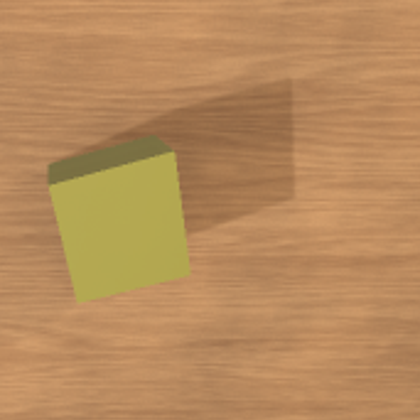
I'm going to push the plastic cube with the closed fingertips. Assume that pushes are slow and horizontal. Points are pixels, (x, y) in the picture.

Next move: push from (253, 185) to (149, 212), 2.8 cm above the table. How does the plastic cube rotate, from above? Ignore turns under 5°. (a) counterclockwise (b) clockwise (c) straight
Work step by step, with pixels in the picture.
In the picture, it goes mostly left.
The center of mass is at (116, 217). Projected to the push's height, it's at (118, 221).
The push's line passes through the center of mass.
Pushing left, through the center of mass, slides it with almost no turn.
Answer: c
